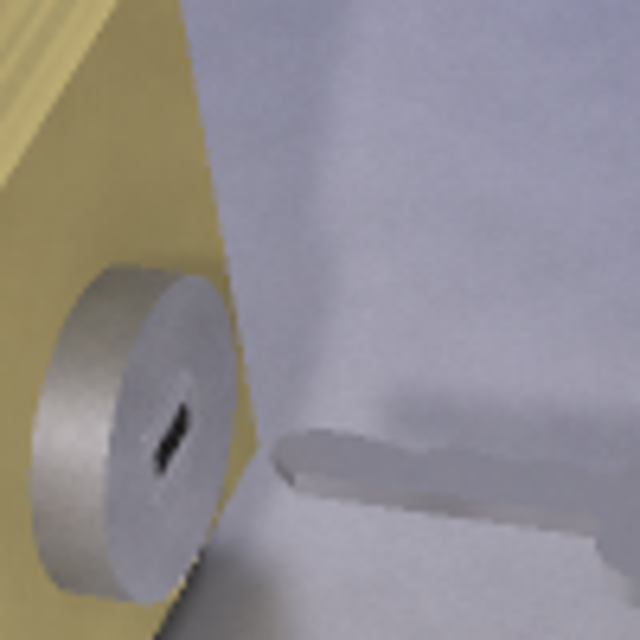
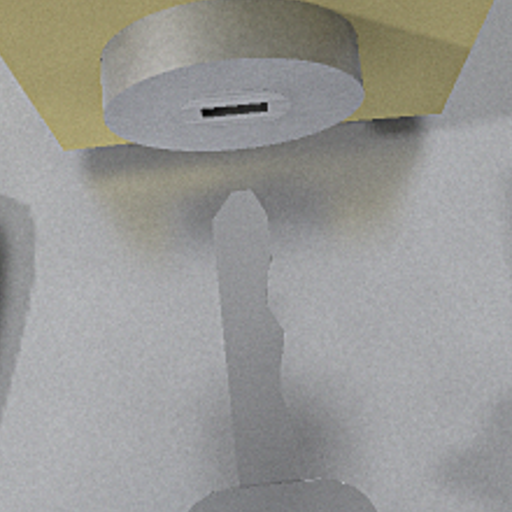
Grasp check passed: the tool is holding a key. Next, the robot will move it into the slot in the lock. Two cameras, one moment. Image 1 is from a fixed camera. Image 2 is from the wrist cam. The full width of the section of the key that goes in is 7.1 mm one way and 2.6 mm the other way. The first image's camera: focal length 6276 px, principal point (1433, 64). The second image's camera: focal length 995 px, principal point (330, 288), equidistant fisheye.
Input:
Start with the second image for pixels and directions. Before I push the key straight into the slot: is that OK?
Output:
Yes. It's lined up and straight, so guide it straight in.
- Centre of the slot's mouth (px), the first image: (171, 439)
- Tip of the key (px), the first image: (277, 453)
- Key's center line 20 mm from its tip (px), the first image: (486, 483)
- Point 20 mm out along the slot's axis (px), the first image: (379, 470)
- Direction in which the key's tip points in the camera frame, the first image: [-0.98, -0.13, 0.18]
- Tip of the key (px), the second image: (242, 193)
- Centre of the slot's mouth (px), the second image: (234, 109)
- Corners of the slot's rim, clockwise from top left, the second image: (200, 108), (267, 101), (267, 111), (202, 117)
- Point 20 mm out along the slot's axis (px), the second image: (250, 279)
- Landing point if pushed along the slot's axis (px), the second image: (234, 109)
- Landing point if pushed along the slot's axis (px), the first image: (171, 437)

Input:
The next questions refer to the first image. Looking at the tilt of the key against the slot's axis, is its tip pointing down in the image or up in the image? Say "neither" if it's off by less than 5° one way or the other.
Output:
neither
